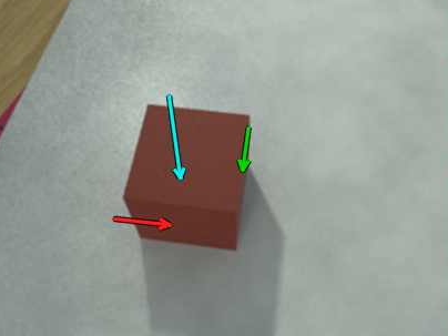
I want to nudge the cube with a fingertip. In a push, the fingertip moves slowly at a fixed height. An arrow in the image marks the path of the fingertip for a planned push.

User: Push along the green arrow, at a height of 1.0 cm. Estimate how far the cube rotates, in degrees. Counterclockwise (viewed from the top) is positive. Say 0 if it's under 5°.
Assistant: -16

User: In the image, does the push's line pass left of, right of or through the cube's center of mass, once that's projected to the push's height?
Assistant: Right of it

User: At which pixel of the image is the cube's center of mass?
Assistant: (193, 179)

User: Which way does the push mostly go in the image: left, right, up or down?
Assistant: down

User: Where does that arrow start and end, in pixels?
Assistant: From (248, 128) to (242, 169)
